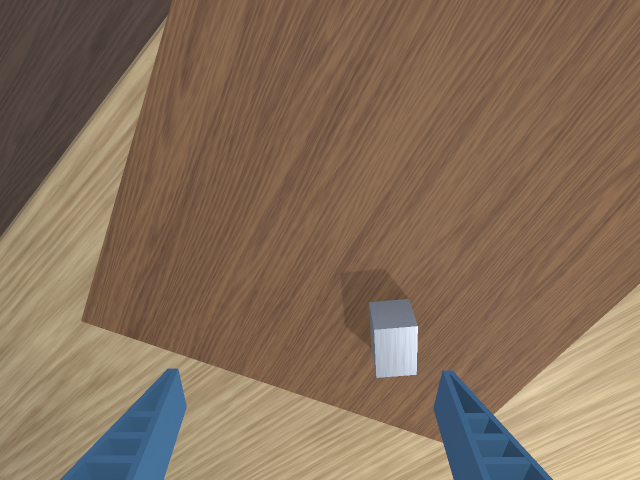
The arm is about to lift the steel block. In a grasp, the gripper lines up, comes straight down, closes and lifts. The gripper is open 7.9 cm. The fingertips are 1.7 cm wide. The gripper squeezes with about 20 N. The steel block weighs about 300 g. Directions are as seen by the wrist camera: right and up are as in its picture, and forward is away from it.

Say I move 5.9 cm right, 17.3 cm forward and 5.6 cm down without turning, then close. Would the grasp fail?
Yes.
